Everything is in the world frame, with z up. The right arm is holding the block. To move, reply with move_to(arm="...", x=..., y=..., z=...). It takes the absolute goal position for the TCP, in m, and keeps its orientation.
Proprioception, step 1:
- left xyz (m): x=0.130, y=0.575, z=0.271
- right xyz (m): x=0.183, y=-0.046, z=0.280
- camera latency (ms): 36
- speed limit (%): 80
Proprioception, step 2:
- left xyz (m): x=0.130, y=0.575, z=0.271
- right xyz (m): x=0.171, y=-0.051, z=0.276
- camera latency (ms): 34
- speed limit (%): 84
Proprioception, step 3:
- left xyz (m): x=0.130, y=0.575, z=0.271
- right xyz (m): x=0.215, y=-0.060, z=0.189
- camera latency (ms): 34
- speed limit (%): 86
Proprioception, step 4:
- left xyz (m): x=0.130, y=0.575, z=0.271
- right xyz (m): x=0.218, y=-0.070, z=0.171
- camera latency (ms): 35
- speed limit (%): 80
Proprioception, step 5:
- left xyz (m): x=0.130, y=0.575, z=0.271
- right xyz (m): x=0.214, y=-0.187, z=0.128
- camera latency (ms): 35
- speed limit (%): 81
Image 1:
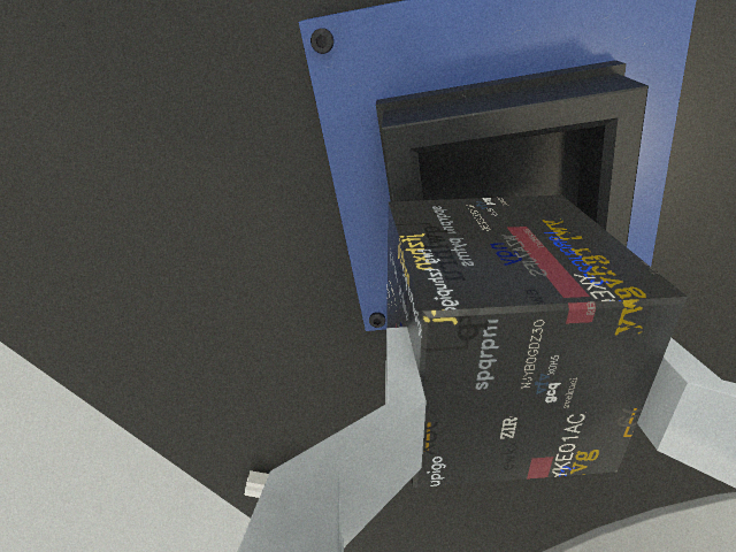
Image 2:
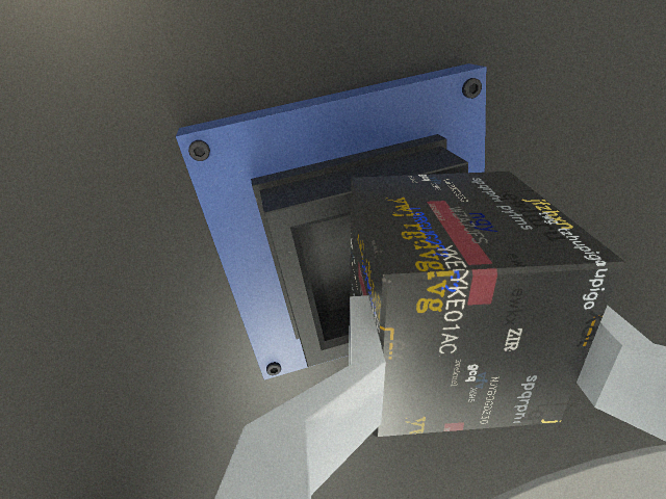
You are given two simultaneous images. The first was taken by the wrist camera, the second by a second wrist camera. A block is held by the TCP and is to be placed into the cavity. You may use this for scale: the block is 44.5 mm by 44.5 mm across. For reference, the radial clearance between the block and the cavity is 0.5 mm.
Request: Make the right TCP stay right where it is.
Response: move_to(arm="right", x=0.214, y=-0.187, z=0.128)
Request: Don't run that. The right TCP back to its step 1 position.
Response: move_to(arm="right", x=0.183, y=-0.046, z=0.280)
